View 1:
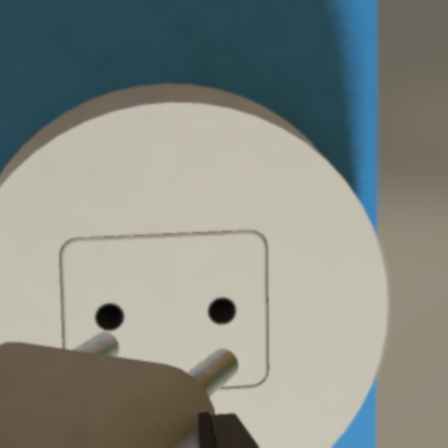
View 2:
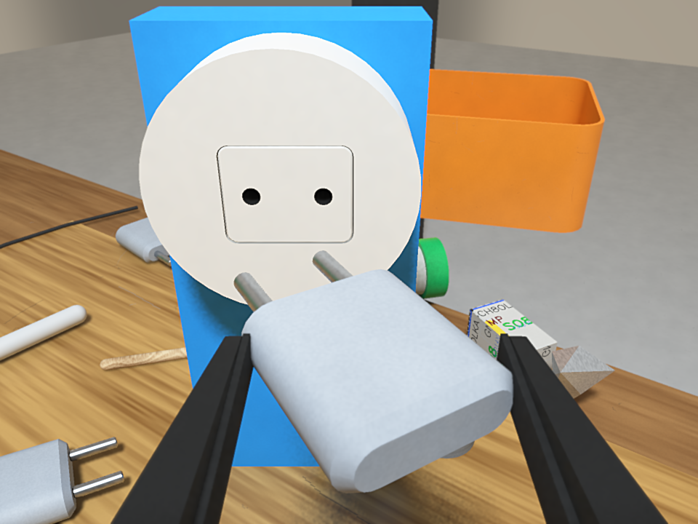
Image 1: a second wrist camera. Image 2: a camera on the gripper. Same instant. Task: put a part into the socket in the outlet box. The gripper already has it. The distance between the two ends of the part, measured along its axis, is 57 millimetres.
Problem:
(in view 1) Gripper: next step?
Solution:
Tilt the part's rear end 30° right and 5° away from the camera, pivoting on its tip. Shift the part 0.1 cm right and 0.5 cm away from the camera. Then guide it straight in.
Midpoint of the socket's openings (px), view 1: x=166, y=314
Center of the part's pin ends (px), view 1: x=165, y=353
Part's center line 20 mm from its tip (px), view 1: x=93, y=405
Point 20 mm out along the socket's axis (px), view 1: x=172, y=357
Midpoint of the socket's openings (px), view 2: x=287, y=196
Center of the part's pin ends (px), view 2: x=282, y=268
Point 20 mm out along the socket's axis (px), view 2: x=279, y=231
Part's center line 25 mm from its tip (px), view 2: x=336, y=327
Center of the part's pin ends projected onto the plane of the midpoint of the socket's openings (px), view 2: x=293, y=212
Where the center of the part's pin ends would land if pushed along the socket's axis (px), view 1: x=157, y=288

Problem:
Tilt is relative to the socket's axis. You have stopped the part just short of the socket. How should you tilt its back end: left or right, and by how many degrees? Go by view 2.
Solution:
Left, 30°

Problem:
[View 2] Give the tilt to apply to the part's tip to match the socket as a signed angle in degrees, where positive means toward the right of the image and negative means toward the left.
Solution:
+30°
